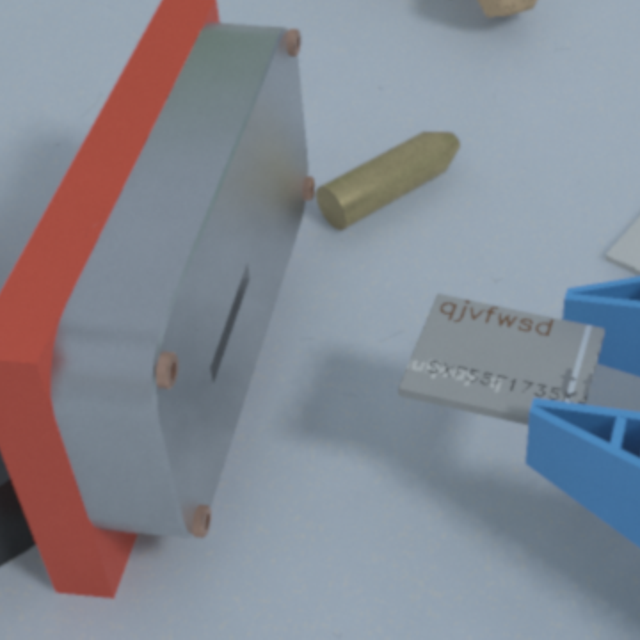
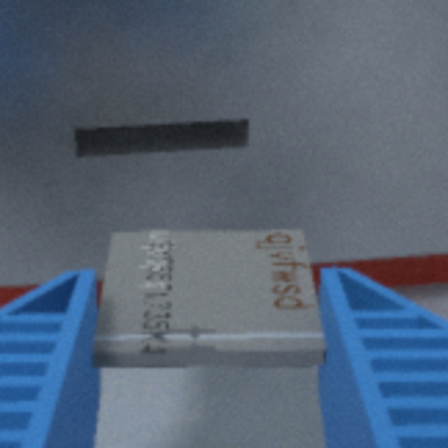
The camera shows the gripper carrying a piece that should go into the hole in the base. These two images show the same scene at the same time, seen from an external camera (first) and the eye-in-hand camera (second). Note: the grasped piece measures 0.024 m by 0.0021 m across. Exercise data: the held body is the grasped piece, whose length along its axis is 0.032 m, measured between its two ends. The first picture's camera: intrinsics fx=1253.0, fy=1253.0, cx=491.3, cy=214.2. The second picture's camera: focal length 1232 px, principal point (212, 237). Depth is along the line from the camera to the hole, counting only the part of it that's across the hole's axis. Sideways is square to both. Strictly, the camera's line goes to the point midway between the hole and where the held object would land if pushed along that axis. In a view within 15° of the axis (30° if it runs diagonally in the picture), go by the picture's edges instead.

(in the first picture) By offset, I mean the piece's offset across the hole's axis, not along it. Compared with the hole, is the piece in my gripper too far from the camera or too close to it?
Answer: It's too far from the camera.

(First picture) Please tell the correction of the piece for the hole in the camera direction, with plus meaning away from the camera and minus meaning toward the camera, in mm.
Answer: -2.9 mm

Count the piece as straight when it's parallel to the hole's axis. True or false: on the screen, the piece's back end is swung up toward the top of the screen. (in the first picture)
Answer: False

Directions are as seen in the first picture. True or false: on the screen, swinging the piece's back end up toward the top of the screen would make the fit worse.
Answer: False

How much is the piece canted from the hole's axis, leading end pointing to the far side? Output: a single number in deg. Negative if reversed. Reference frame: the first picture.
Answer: 6

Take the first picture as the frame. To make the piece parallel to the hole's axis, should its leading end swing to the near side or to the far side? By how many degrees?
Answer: 6° to the near side

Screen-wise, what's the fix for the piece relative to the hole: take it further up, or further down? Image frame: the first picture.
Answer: Take it further up on the screen.

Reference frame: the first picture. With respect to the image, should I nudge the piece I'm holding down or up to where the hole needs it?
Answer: up

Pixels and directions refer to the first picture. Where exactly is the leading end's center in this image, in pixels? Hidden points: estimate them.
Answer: (418, 342)

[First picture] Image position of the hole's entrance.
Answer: (230, 321)

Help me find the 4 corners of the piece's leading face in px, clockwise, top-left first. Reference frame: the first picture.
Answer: (437, 293), (437, 301), (397, 395), (397, 388)

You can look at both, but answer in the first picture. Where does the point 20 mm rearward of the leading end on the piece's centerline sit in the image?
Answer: (525, 366)

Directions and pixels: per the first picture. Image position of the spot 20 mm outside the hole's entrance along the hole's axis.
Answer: (340, 330)

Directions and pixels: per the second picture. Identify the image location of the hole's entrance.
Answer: (163, 138)

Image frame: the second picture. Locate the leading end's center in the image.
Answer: (207, 237)

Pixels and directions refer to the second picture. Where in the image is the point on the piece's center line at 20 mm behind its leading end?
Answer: (208, 307)

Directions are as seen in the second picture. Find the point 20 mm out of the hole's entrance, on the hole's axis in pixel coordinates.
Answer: (182, 181)

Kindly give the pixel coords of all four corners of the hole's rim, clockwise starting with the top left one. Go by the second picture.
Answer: (74, 129), (248, 119), (248, 146), (76, 157)

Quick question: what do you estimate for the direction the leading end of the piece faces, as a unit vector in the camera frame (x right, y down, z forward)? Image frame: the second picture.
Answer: [-0.01, -0.39, 0.92]

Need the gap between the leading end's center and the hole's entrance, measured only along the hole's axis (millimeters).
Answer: 33.8

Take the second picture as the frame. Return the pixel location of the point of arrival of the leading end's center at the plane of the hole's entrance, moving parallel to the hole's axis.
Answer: (171, 155)

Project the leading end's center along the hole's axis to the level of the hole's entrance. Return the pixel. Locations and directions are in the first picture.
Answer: (234, 326)
